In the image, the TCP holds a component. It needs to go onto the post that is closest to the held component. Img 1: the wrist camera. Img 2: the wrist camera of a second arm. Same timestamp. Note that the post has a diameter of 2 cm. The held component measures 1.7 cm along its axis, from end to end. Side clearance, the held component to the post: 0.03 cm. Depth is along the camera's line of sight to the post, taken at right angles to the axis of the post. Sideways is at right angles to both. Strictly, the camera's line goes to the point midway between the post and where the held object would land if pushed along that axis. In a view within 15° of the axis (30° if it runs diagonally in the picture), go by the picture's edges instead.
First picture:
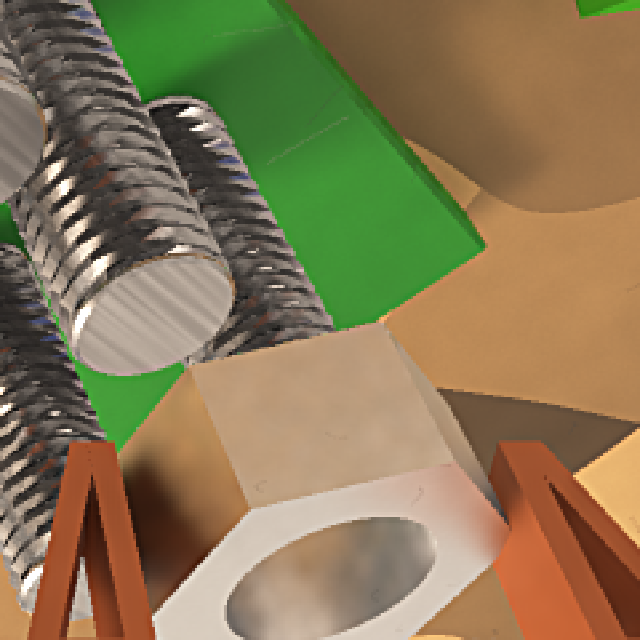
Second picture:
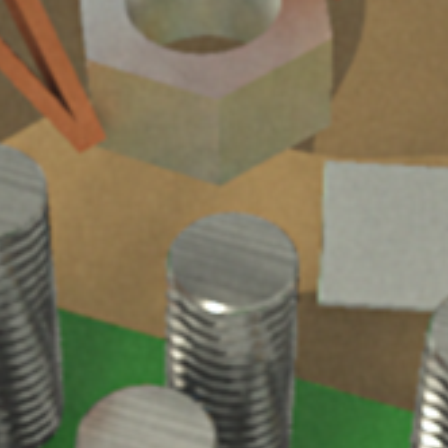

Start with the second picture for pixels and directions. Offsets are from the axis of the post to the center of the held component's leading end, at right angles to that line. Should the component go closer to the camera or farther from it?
Closer
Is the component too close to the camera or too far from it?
Too far
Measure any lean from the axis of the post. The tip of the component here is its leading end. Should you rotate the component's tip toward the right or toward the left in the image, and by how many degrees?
Toward the left, 1.9°
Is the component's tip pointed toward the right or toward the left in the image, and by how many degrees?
Toward the right, 1.9°
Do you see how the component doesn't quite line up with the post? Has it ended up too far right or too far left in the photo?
It's ended up too far left.
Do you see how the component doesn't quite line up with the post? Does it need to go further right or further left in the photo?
It needs to go further right.
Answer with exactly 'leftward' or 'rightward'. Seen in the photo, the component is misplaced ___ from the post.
leftward
